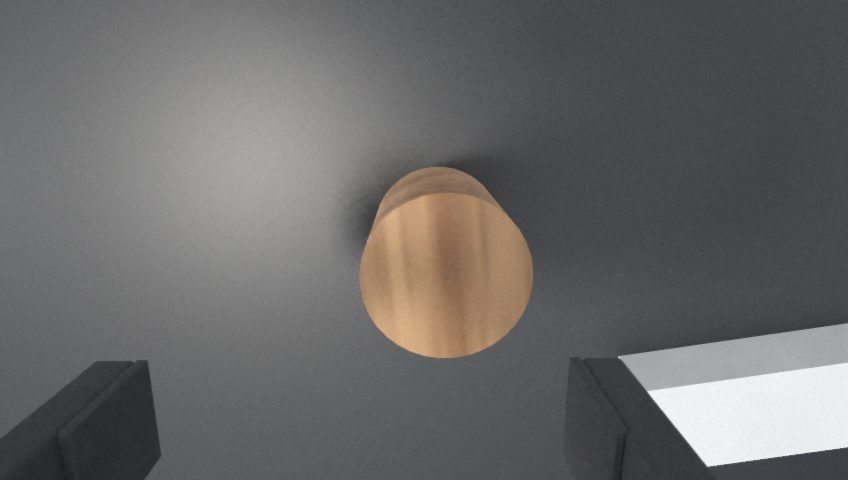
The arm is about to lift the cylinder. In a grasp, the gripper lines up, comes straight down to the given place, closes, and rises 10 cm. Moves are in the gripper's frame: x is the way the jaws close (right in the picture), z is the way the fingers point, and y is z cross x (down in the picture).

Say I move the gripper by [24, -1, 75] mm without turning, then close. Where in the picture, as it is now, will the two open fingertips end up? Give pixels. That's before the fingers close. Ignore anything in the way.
[341, 274] and [574, 273]

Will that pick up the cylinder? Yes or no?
Yes

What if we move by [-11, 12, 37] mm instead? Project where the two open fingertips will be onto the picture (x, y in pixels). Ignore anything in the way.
[187, 371] and [480, 369]

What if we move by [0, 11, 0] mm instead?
[163, 458] and [561, 454]

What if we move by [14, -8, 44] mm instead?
[288, 284] and [575, 283]

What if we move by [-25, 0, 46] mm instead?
[144, 312] and [426, 311]

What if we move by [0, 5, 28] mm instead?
[215, 360] and [531, 358]

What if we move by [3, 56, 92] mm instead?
[297, 404] and [496, 402]
